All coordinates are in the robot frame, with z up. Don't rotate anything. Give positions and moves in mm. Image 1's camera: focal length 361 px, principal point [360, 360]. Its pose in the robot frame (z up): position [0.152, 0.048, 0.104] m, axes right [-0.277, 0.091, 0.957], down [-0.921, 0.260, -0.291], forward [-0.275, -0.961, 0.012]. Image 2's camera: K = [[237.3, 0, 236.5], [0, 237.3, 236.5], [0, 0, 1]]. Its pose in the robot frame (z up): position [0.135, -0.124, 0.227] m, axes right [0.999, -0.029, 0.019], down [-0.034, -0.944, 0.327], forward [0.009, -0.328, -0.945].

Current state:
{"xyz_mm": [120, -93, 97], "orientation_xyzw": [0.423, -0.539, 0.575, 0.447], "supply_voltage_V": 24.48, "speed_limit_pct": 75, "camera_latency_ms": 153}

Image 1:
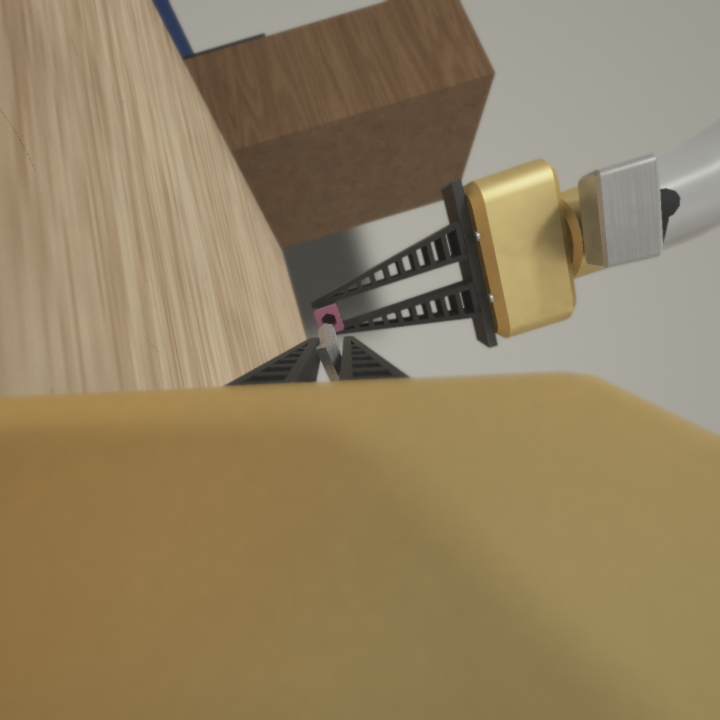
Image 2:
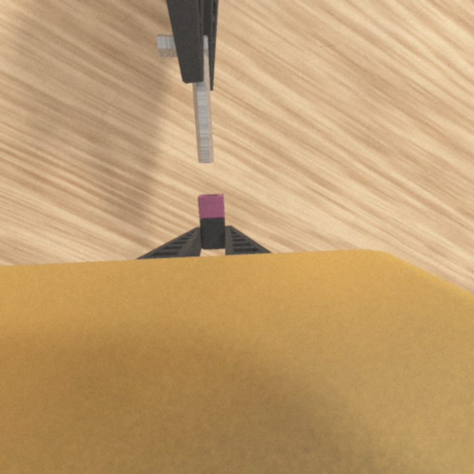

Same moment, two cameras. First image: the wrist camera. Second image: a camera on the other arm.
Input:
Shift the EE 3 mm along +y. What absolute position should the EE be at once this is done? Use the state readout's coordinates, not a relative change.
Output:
[120, -90, 97]
